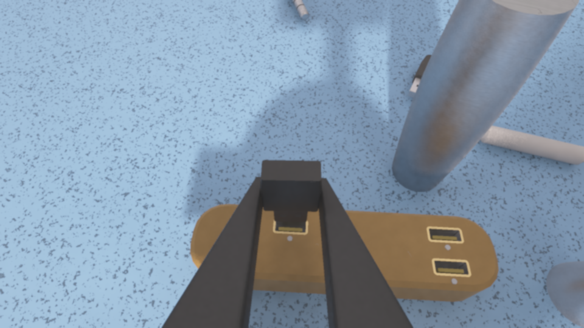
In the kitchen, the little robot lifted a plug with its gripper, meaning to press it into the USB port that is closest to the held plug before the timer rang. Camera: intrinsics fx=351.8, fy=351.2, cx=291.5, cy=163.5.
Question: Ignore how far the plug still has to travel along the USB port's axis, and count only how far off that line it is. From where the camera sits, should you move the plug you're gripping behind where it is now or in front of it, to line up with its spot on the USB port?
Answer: Behind

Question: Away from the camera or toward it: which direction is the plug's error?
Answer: Toward the camera.

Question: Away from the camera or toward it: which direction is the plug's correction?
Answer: Away from the camera.
